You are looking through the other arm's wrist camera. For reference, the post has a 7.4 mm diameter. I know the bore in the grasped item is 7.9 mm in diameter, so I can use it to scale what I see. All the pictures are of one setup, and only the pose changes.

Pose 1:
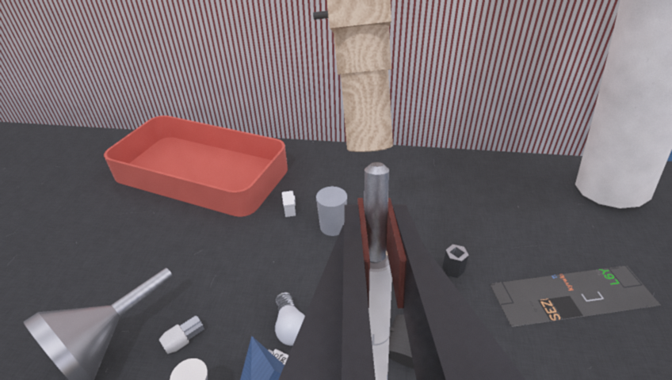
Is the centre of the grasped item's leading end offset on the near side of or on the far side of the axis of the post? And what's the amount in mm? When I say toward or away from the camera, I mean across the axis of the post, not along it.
far side, 3 mm

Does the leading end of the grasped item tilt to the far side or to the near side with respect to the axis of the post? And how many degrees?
near side, 9 degrees
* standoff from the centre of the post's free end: 4 mm

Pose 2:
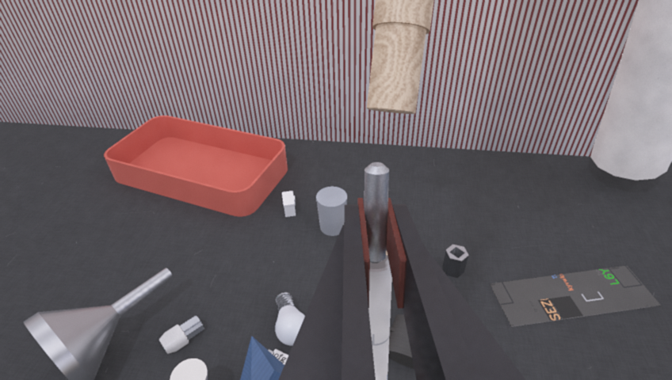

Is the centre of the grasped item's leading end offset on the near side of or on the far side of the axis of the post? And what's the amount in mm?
0 mm

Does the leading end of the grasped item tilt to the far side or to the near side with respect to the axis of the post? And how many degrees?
near side, 16 degrees
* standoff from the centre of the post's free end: 16 mm

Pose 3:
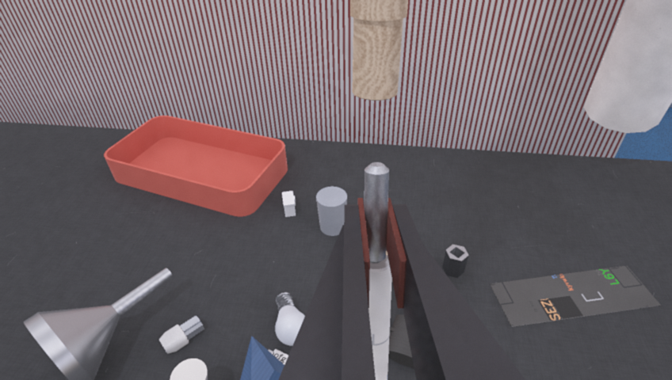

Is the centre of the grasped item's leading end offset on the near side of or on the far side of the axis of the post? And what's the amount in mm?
far side, 11 mm

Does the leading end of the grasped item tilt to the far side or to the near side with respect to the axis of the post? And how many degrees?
far side, 9 degrees
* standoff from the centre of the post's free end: 19 mm

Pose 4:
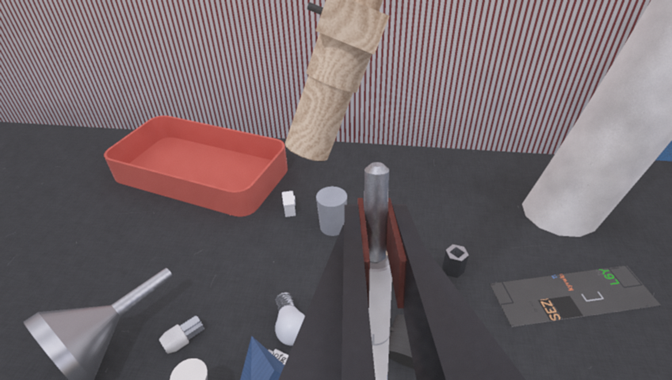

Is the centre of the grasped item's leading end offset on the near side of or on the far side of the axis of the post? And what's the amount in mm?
far side, 4 mm

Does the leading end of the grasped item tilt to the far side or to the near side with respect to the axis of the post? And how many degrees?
near side, 2 degrees
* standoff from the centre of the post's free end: 3 mm

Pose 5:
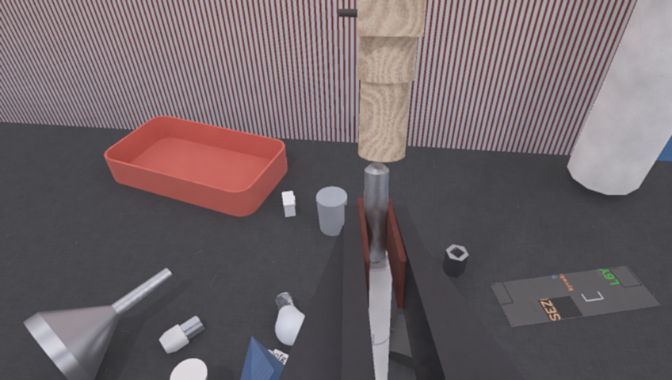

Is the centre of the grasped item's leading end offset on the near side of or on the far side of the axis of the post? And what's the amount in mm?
far side, 1 mm
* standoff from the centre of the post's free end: 3 mm

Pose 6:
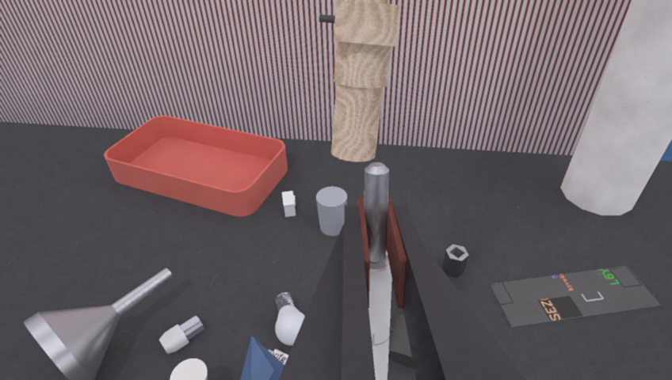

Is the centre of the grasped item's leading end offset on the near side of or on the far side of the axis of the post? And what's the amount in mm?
far side, 7 mm

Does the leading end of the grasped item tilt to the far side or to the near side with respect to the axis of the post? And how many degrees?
near side, 1 degree
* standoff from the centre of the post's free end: 1 mm

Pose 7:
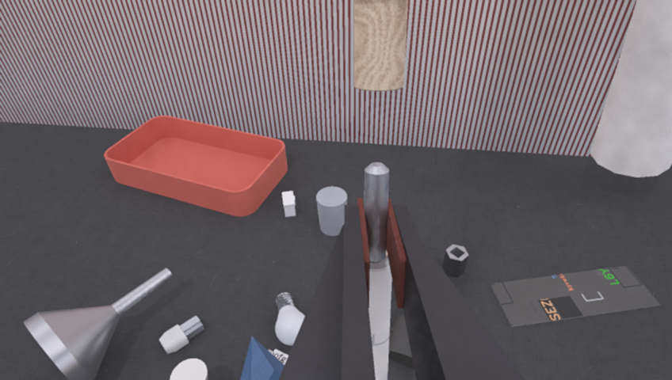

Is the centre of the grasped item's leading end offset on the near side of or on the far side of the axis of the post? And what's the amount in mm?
0 mm

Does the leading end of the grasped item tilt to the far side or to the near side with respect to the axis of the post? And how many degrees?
0 degrees
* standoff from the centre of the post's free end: 23 mm

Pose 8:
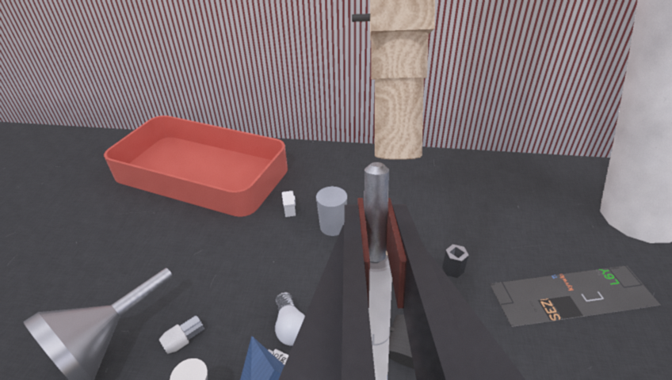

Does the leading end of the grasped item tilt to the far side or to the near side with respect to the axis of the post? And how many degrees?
near side, 11 degrees
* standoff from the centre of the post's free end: 3 mm
